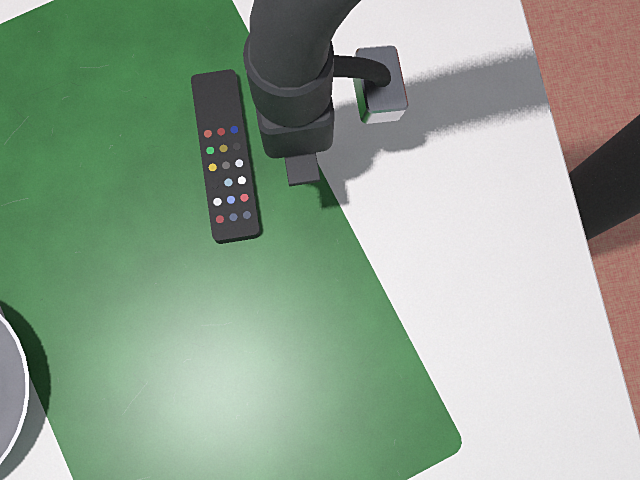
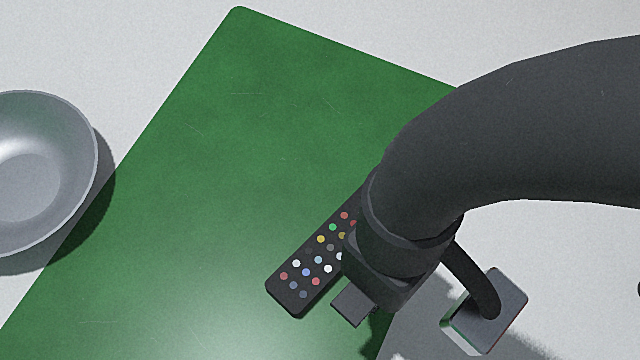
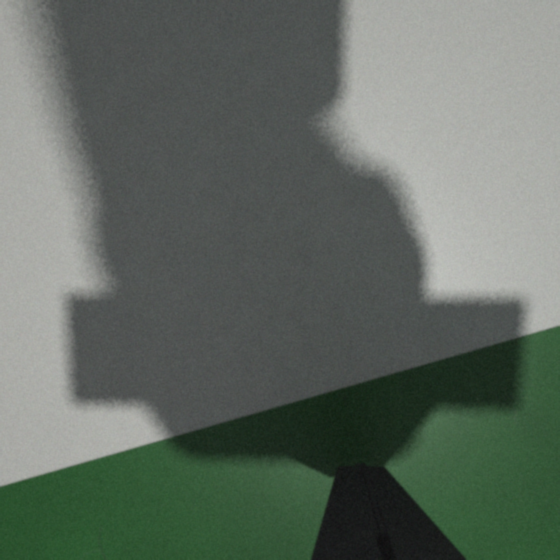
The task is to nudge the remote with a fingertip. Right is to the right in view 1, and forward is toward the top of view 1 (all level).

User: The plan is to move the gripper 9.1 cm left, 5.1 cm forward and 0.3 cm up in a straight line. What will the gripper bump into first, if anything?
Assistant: The remote
